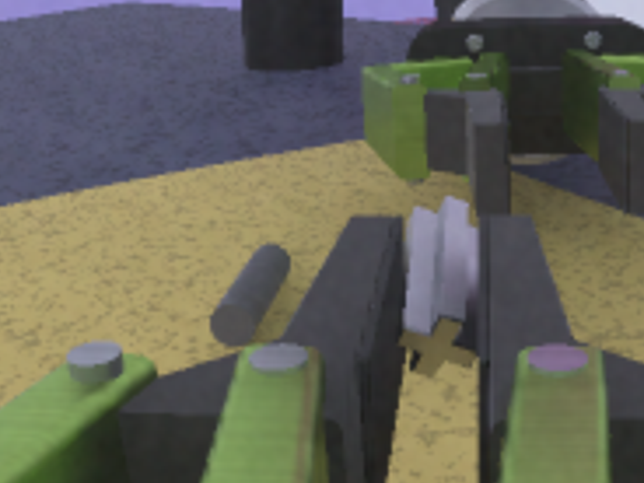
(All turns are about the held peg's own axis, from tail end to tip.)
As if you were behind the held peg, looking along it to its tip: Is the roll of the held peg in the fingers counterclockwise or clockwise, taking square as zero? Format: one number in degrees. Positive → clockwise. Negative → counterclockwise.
24
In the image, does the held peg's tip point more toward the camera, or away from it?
away
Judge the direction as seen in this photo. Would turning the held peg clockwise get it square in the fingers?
no
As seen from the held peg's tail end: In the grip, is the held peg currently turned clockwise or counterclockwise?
clockwise
